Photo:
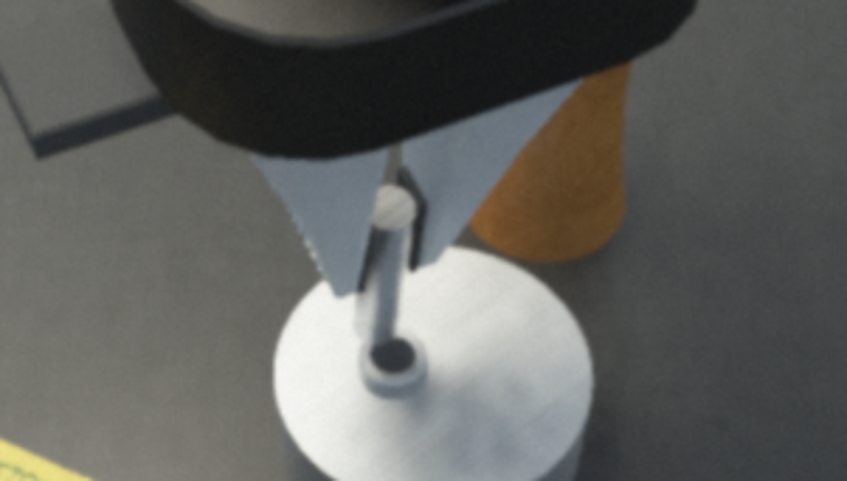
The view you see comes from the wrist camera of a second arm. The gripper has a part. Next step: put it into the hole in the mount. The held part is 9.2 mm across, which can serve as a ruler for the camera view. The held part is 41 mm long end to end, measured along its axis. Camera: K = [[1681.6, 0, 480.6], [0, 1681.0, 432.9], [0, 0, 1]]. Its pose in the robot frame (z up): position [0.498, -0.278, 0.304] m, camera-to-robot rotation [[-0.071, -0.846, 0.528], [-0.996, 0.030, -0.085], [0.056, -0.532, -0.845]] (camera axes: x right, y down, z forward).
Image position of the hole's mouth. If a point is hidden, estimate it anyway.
(392, 354)

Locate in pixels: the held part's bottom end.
(375, 324)

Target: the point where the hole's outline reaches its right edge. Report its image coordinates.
(416, 355)

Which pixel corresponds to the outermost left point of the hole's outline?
(369, 354)

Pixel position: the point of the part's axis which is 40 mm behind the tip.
(389, 210)

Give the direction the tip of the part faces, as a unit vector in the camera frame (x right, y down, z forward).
[-0.12, 0.44, 0.89]

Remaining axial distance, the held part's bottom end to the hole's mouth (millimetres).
6.5 mm

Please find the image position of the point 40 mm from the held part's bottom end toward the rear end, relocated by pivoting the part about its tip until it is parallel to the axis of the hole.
(376, 191)

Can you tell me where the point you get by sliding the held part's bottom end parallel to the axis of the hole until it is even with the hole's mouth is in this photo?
(375, 343)

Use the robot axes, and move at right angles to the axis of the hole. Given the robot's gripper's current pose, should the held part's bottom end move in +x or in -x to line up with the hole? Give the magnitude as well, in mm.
-x, 2.8 mm

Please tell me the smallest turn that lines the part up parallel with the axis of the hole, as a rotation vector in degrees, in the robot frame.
[-3, 6, 0]

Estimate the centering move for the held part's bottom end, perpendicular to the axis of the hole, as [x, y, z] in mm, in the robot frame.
[-2.8, -3.4, 0.0]

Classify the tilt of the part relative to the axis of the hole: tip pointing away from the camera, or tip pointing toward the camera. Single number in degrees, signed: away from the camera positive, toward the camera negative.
5.8

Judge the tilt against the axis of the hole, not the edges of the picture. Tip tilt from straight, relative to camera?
5.8° away from the camera.

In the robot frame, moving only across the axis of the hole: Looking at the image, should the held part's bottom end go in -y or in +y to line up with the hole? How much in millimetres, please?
-y, 3.4 mm

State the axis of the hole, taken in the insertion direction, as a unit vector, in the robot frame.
[0.00, 0.00, -1.00]

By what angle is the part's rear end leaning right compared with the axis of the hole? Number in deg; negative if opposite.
3.3

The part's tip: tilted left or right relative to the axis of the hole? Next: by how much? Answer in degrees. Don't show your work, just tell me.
left, 3.3°

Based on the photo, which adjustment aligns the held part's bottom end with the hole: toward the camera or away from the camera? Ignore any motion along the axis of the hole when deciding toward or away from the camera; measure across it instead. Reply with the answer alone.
toward
